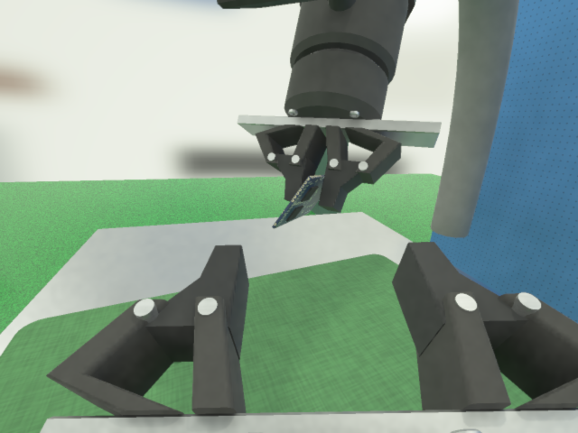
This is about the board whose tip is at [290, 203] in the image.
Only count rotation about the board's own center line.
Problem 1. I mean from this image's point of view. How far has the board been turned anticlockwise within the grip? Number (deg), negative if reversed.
-31
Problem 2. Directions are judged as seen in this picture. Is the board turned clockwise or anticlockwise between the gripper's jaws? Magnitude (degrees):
clockwise, 31°
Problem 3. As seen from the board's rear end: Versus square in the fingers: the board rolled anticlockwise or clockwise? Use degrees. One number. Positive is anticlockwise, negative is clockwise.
31
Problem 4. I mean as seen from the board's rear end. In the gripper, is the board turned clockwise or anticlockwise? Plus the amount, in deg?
anticlockwise, 31°
